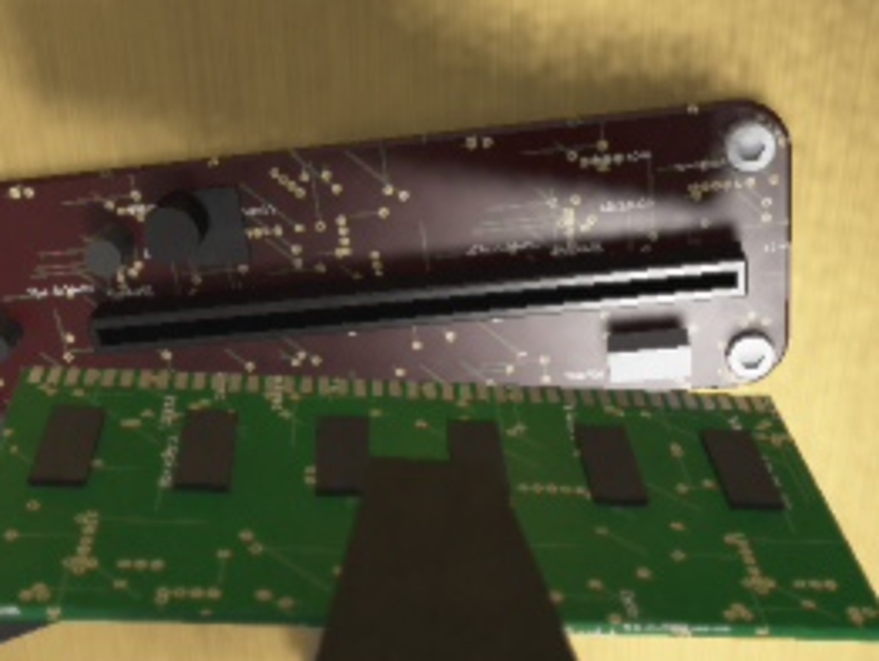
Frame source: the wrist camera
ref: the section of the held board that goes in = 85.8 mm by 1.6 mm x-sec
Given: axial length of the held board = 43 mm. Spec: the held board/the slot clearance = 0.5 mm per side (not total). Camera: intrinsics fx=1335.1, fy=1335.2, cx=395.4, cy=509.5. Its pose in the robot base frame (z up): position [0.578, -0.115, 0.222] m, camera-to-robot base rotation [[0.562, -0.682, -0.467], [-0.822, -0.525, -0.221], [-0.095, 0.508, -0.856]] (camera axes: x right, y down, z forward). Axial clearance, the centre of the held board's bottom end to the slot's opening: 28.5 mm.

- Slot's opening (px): (406, 309)
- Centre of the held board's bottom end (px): (403, 385)
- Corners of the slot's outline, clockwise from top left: (103, 328), (728, 270), (729, 289), (107, 345)
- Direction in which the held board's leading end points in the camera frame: [-0.04, -0.57, 0.82]
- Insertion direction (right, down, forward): [0.09, -0.51, 0.86]
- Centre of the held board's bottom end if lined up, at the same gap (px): (384, 402)
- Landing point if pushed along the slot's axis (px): (422, 293)
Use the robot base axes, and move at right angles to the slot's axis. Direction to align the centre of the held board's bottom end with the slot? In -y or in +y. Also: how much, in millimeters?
0.5 mm +y
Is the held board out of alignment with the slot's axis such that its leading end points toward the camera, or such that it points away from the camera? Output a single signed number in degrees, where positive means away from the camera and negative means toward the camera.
-3
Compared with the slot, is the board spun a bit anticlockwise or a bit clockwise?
clockwise
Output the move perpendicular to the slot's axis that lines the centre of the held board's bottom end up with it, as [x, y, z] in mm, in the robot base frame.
[-3.1, 0.5, 0.0]
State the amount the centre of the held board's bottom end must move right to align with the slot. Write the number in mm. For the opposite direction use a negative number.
-1.7
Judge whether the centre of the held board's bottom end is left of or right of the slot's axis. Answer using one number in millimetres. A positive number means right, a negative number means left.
1.7
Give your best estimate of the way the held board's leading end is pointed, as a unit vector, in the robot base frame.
[-0.01, 0.15, -0.99]
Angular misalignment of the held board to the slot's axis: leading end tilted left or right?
Left
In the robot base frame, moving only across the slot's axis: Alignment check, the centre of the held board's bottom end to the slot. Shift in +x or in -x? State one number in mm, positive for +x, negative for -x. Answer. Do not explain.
-3.1
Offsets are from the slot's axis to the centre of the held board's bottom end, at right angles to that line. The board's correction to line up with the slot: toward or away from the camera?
Away
